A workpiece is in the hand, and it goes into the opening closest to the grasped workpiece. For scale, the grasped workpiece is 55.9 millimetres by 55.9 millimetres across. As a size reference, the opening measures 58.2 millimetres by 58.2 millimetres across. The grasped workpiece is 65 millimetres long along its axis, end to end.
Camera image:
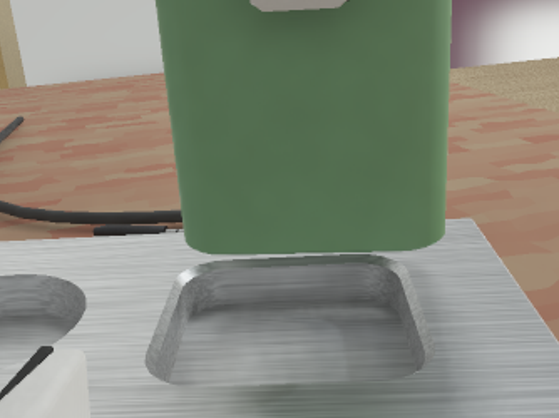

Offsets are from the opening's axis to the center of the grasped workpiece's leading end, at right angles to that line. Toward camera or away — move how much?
9.9 mm toward the camera.
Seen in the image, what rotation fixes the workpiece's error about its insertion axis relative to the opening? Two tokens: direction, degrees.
anticlockwise 3.7
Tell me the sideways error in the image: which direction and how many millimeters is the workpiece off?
Right, 7.7 mm
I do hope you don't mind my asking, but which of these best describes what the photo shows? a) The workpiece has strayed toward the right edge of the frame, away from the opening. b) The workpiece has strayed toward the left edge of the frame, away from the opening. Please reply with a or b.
a
